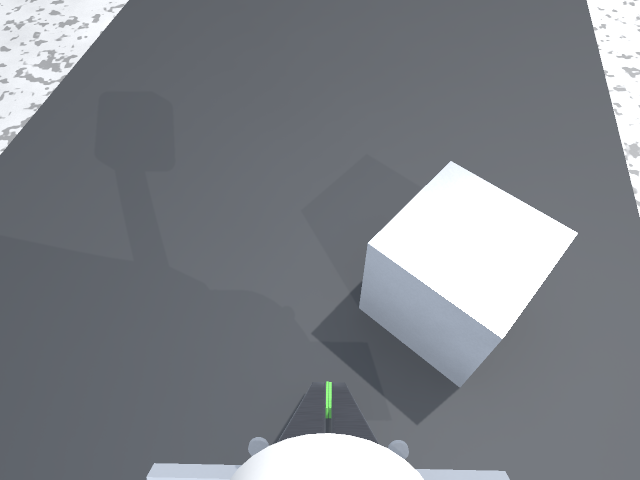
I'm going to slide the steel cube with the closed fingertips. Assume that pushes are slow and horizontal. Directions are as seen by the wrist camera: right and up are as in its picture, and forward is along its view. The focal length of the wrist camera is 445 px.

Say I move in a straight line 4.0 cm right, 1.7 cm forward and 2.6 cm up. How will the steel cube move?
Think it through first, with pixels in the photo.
The push goes from (328, 386) to (421, 312).
In the photo, it goes mostly right.
The center of mass is at (455, 275). Projected to the push's height, it's at (444, 297).
The push's line passes through the center of mass.
Pushing right, through the center of mass, slides it with almost no turn.
Answer: It slides along with almost no turn.
